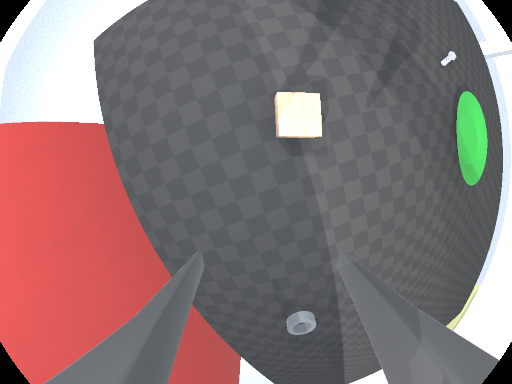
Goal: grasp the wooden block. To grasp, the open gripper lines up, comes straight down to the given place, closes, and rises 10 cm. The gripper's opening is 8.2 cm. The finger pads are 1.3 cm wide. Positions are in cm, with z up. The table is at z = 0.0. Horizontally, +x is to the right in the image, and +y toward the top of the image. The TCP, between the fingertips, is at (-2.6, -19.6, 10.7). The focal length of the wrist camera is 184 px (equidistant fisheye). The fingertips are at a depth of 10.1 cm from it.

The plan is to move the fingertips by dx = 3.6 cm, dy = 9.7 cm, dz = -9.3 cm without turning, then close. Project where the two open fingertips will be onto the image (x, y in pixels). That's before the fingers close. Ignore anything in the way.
(260, 112) and (340, 118)

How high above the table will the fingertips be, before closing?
1.4 cm

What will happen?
It's held firmly, and lifts cleanly.
